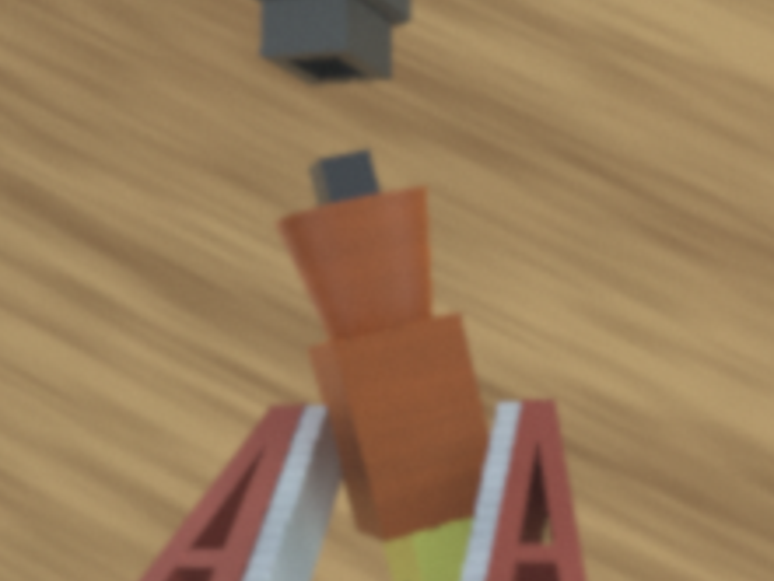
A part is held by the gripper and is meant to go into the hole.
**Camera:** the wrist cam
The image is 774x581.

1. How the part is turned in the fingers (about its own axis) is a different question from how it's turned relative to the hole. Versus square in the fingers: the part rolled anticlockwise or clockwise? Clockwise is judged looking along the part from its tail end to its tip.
Clockwise

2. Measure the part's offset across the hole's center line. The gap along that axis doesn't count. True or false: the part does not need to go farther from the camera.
True

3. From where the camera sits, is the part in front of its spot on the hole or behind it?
behind

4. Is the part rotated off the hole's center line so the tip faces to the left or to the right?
Left

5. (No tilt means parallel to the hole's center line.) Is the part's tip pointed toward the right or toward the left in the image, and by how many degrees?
Toward the left, 14.8°

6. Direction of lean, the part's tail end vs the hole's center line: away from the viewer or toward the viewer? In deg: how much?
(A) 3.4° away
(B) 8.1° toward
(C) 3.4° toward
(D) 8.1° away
D

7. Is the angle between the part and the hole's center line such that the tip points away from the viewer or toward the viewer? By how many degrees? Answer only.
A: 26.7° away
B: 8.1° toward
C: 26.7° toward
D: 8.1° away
B

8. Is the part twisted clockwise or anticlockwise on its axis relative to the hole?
Clockwise

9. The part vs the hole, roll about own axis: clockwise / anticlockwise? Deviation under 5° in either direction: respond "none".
Clockwise

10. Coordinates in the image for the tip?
(338, 157)

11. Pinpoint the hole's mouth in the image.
(327, 68)

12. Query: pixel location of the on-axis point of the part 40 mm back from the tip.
(430, 524)

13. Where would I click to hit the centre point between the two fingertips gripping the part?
(420, 439)

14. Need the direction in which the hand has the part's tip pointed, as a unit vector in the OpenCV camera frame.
[-0.23, -0.97, -0.07]

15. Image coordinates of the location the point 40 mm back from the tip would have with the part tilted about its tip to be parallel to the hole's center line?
(332, 540)

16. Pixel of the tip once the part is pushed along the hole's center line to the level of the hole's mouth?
(339, 74)
